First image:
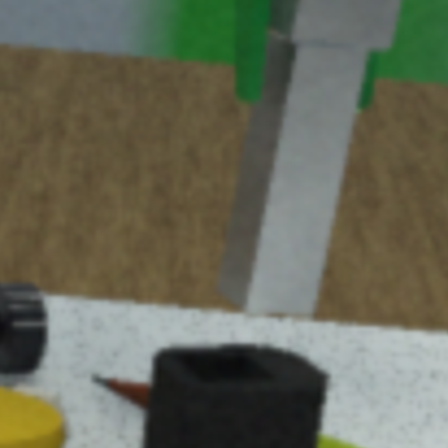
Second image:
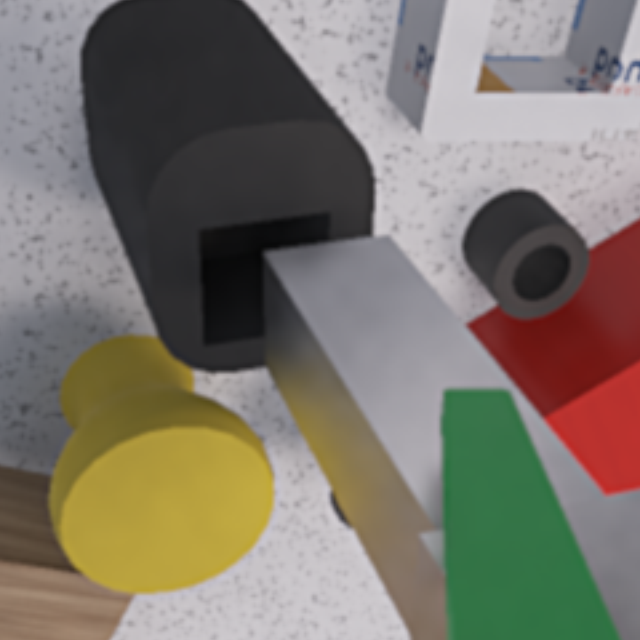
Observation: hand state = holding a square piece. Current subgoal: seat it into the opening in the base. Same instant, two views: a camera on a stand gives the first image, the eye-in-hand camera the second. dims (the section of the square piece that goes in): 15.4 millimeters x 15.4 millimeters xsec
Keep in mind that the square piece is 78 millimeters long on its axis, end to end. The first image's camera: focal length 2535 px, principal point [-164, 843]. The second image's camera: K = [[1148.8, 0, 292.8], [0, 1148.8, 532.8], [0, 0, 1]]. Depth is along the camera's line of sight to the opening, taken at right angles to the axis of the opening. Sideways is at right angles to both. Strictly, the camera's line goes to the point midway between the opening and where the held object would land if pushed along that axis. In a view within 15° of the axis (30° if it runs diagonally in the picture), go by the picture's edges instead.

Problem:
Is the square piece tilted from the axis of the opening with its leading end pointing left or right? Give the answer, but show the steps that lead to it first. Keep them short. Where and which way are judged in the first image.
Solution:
Leading end at [264, 302]
50 mm back along its center line: [313, 57]
If it were straight, that would be at [301, 56]
The difference has a component of 11.6 px right
At about 5.08 px/mm, that's 11.6 / 5.08 = 2.3 mm
Its rear end leans asin(2.3 / 50) = 3° that way, so its leading end points left
=> left
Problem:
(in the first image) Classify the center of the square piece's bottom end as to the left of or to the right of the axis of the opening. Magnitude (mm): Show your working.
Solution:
Leading end at [264, 302], opening at [225, 367]
Gap along the axis ≈ 15.0 mm
Pushed straight in, it lands at [253, 372]
Its miss has a component of 28.6 px right
Scale that way ≈ 4.77 px/mm
Offset = 28.6 / 4.77 = 6.0 mm
=> right, 6.0 mm
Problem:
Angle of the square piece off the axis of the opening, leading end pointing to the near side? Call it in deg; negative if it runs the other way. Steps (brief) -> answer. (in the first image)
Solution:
If it were straight, the square piece would be seen about 74° from end-on
It's seen about 76° from end-on
Its rear end leans 76 - 74 = 2° to the far side, so its leading end points to the near side
=> 2
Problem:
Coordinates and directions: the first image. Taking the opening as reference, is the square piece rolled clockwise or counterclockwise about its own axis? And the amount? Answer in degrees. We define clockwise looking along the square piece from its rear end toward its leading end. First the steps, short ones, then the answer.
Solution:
Across its leading end, its midline runs from [230, 301] to [297, 304]
Matched to the opening, that would run from [230, 301] to [297, 304]
So it's rolled about 0°
=> 0 deg
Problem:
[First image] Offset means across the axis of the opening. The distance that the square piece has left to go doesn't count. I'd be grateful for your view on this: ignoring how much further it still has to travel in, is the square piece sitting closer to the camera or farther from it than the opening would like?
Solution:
closer
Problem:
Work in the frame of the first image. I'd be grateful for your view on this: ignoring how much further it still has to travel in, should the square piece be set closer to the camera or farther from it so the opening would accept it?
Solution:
farther
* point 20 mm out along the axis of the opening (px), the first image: [239, 274]
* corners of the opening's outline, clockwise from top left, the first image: [171, 355], [246, 353], [280, 380], [203, 381]
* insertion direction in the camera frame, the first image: [-0.07, 0.88, 0.48]
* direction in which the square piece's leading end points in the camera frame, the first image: [-0.12, 0.88, 0.46]
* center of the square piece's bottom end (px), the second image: [326, 302]
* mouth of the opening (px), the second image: [265, 280]
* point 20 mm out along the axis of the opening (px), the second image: [312, 365]
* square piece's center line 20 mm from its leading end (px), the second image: [384, 390]
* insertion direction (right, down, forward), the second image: [-0.30, -0.66, 0.69]
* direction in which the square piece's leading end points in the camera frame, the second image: [-0.29, -0.62, 0.73]
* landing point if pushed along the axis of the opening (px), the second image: [289, 242]
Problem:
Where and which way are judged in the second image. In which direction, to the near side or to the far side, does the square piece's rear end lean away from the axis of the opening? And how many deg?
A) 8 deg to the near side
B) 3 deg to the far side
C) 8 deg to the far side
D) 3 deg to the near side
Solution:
D
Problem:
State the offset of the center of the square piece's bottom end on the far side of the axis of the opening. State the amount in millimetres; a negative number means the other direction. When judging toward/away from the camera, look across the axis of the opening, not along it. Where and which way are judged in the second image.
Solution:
-3.1
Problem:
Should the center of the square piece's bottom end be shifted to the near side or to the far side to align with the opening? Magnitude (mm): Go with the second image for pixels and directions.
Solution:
far side, 3.1 mm
